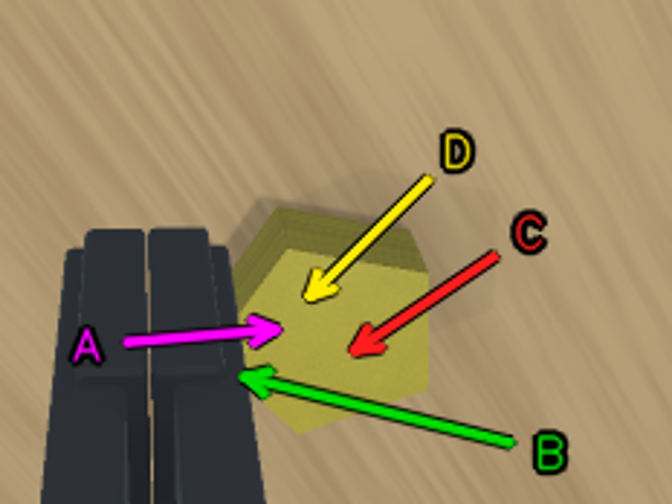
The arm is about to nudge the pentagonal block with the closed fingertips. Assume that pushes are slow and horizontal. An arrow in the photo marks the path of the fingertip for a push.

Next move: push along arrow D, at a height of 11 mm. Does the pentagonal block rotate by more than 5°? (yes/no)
yes
